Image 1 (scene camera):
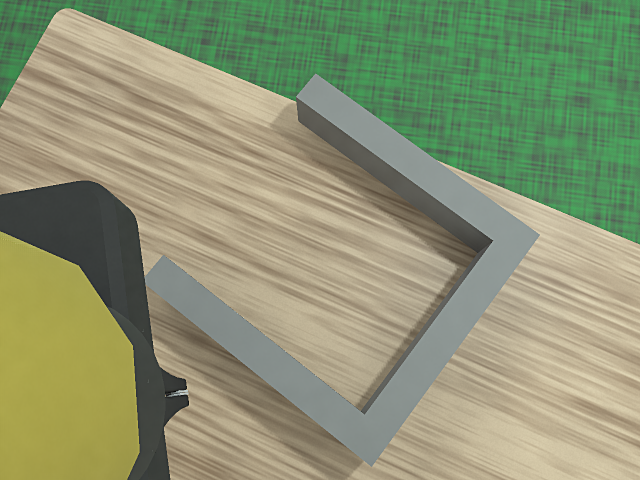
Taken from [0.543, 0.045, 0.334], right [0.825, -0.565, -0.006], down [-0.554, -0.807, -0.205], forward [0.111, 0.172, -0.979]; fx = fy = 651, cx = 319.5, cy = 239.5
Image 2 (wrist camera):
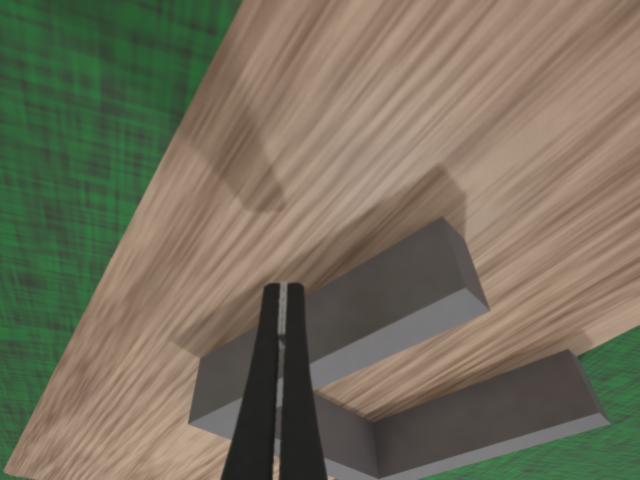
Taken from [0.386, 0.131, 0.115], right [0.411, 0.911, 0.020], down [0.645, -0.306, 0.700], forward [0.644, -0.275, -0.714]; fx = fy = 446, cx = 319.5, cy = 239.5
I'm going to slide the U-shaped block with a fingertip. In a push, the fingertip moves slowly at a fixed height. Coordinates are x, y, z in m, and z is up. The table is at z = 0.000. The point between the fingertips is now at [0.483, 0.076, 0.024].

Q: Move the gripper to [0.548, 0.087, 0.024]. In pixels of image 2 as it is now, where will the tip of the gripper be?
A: [380, 372]

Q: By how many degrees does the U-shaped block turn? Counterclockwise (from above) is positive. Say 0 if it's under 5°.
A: -9
